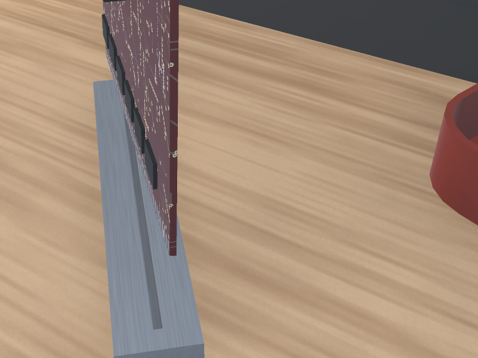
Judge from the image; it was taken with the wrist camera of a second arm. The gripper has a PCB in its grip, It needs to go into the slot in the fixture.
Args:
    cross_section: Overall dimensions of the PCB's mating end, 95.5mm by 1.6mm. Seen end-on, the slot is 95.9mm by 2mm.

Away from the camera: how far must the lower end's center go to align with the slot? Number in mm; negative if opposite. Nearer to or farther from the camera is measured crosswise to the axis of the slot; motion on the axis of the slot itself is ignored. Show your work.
Lower end at [134, 136], slot at [139, 197]
Gap along the axis ≈ 20.5 mm
Pushed straight in, it lands at [138, 191]
Its miss has a component of 6.3 px farther from the camera
Scale that way ≈ 2.18 px/mm
Offset = 6.3 / 2.18 = 2.9 mm
=> -2.9
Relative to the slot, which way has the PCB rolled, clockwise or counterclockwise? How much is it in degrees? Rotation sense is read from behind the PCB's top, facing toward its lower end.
6° counterclockwise
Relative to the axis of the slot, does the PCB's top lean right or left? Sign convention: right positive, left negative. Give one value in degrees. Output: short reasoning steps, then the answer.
Lower end at [134, 136]
30 mm back along its center line: [130, 43]
If it were straight, that would be at [126, 43]
The difference has a component of 4.3 px right
At about 3.88 px/mm, that's 4.3 / 3.88 = 1.1 mm
Its top leans asin(1.1 / 30) = 2° that way, so its lower end points left
=> 2
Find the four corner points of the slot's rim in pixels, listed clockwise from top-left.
[124, 113], [129, 113], [161, 320], [153, 321]
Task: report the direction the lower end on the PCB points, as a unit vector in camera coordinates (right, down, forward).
[-0.02, 0.82, 0.57]
